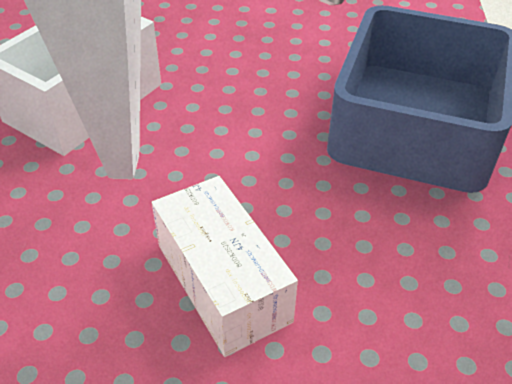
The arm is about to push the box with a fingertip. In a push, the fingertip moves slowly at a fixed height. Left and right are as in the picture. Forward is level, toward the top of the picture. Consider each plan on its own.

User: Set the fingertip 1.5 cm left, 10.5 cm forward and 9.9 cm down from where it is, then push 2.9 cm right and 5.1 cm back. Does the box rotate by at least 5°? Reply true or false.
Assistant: true

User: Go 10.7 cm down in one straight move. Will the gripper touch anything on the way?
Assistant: No.

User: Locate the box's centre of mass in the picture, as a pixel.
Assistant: [221, 261]

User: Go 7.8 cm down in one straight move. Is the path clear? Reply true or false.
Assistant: true

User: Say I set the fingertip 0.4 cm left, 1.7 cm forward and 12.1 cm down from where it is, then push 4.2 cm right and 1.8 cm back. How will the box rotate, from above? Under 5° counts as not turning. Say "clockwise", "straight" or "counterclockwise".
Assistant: counterclockwise

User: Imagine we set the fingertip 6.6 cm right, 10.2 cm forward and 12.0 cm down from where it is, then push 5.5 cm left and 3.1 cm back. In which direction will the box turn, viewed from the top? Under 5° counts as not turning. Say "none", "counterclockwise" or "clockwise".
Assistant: counterclockwise
